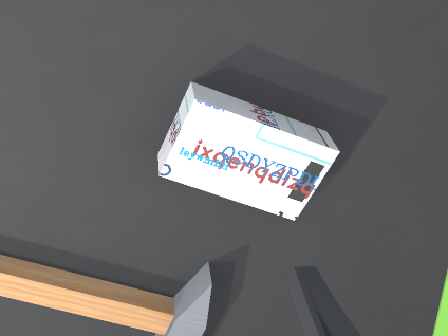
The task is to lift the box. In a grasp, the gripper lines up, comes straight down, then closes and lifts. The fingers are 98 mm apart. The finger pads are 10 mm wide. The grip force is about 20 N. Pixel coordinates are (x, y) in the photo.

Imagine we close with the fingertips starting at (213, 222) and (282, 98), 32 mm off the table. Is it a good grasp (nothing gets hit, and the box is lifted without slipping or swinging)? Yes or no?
No
